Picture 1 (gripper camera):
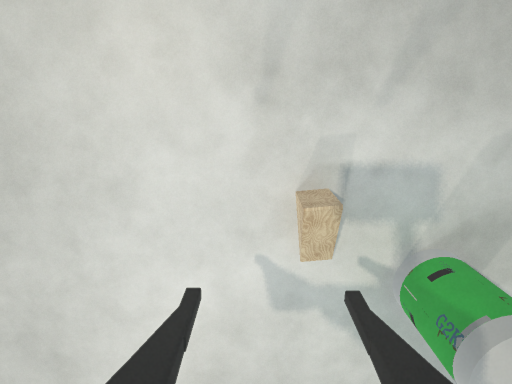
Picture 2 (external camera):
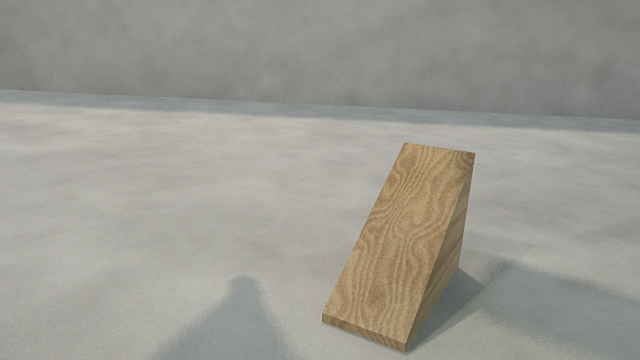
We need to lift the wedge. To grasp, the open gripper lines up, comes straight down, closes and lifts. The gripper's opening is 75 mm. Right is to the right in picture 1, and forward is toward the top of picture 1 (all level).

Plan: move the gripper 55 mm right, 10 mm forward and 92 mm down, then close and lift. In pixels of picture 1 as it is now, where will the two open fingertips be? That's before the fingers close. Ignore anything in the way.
(289, 217) and (384, 219)

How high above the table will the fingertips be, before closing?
9 mm

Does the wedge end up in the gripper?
Yes.

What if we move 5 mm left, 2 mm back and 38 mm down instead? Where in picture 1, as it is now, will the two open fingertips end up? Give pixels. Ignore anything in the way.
(203, 262) and (320, 264)

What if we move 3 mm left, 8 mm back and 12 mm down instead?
(200, 294) and (332, 296)

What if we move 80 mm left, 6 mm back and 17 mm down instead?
(70, 285) and (198, 287)

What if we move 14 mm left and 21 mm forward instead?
(172, 256) and (320, 259)

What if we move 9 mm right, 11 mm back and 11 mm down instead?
(221, 300) and (353, 302)

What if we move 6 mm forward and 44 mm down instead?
(212, 247) and (327, 250)

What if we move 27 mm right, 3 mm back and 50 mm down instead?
(254, 256) and (365, 258)
